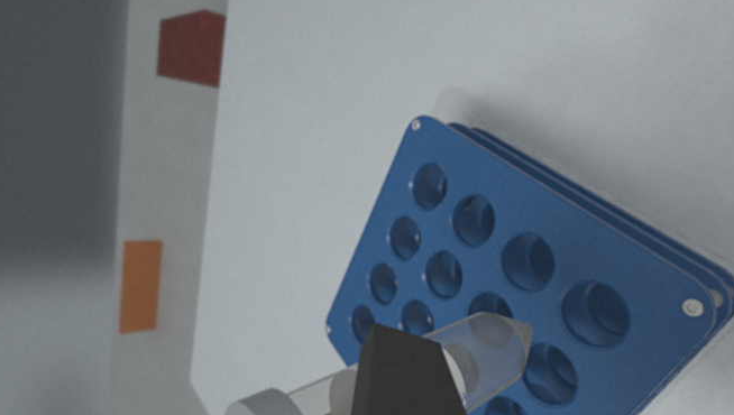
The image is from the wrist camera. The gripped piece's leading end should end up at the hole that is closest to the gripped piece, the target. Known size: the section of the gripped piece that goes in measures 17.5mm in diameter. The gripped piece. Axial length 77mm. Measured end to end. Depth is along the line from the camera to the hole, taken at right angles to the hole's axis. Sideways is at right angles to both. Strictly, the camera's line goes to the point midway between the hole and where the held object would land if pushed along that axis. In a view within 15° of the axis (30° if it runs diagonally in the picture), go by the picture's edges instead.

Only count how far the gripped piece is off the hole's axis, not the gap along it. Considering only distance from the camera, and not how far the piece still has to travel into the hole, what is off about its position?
It is too far from the camera
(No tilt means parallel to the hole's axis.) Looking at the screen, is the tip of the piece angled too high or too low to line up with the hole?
Too high
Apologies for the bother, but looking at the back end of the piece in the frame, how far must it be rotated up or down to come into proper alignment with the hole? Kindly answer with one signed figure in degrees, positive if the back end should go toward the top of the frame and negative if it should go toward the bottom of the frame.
+6°
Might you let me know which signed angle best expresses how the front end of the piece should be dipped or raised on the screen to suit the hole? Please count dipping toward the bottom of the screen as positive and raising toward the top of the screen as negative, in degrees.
+6°
